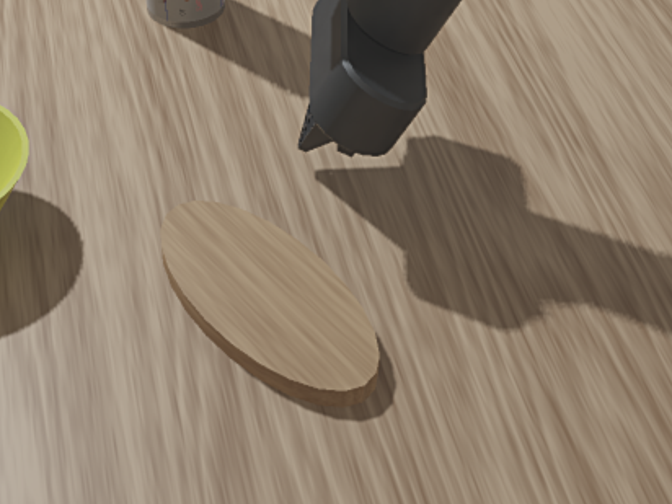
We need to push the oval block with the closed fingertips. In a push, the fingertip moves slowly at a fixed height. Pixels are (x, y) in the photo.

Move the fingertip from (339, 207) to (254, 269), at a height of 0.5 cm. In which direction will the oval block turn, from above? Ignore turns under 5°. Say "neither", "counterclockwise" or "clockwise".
counterclockwise
